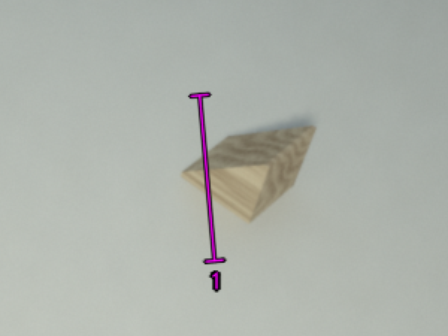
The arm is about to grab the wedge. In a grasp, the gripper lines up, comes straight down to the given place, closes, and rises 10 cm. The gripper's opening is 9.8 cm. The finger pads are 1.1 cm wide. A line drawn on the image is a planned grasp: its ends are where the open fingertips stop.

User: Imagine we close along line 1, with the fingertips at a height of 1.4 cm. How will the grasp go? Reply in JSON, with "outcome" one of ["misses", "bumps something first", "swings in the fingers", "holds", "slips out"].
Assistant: {"outcome": "slips out"}
